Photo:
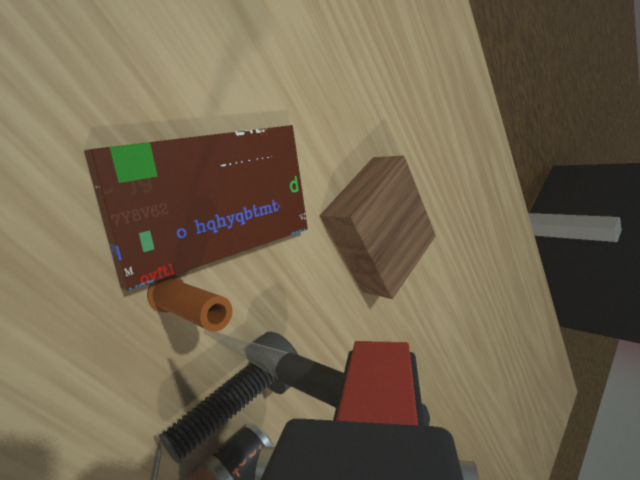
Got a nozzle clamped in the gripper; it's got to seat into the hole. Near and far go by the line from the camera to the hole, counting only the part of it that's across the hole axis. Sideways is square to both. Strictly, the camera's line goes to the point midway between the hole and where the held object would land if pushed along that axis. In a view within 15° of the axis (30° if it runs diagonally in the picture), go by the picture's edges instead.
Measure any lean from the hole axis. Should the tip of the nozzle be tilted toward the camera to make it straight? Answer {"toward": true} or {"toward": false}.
{"toward": false}

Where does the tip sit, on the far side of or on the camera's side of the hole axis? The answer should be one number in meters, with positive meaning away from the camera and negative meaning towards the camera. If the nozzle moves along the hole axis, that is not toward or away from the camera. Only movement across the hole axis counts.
-0.007

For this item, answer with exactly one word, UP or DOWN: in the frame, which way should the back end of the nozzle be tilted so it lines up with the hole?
DOWN

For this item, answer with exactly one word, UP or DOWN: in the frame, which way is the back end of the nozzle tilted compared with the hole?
UP

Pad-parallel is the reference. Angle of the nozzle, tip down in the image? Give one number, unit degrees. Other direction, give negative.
0

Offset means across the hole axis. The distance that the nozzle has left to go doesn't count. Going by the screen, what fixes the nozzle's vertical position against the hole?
Bring it higher

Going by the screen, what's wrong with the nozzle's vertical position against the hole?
It's low

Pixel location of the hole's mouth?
(216, 313)

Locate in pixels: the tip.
(205, 331)

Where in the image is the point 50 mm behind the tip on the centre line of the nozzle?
(302, 373)

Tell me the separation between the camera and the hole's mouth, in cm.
17.0 cm

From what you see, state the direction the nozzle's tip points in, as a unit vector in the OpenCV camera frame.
[-0.72, -0.08, 0.69]

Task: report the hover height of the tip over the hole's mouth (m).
0.009 m

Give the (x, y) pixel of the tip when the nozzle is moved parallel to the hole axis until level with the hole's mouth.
(194, 326)

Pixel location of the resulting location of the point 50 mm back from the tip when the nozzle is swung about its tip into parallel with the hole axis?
(296, 377)

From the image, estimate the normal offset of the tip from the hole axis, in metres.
0.010 m
